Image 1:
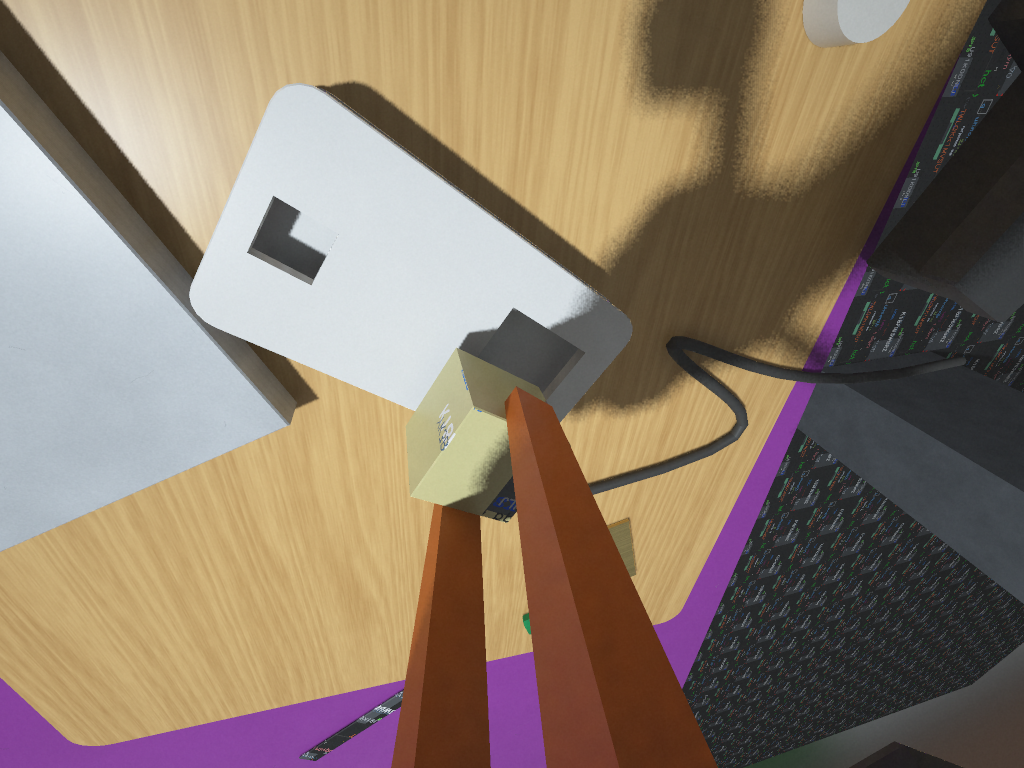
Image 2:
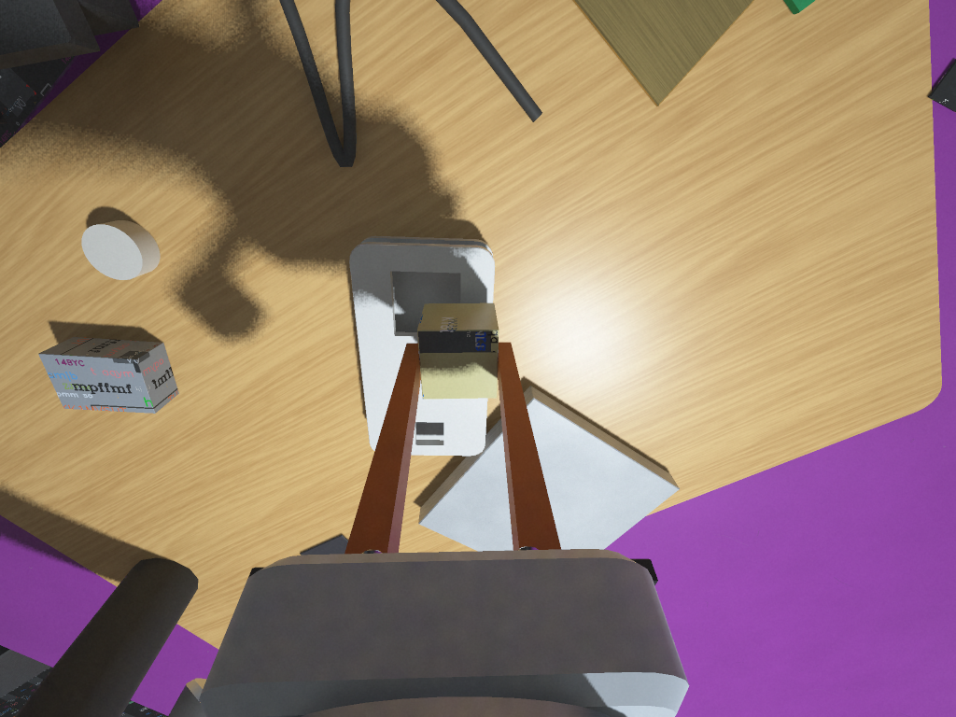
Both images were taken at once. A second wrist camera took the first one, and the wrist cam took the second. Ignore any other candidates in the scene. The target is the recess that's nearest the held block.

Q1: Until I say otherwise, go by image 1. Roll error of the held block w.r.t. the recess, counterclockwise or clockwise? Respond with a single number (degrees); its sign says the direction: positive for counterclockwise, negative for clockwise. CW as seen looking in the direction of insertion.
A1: 2

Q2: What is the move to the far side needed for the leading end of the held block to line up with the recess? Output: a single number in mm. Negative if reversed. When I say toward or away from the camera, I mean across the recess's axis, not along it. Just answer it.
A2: -1

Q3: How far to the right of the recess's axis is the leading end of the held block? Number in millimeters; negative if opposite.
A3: -21

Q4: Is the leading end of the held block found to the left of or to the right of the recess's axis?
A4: Left
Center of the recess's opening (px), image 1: [522, 368]
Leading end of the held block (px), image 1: [473, 405]
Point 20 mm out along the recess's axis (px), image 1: [538, 399]
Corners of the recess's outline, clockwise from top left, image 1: [513, 307], [585, 352], [530, 420], [456, 385]
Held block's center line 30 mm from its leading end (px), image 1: [490, 464]
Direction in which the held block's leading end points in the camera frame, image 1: [-0.24, -0.52, 0.82]
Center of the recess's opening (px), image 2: [426, 305]
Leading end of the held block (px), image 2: [460, 334]
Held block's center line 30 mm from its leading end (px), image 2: [459, 362]
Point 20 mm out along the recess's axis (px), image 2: [422, 320]
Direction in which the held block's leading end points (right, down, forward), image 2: [-0.02, -0.46, 0.89]
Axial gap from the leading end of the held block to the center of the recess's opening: 9 mm
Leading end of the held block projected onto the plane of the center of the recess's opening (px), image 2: [460, 327]
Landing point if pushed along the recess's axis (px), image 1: [469, 391]

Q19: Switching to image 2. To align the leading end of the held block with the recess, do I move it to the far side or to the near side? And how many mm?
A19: Near side, 9 mm

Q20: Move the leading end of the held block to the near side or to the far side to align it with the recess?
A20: Near side
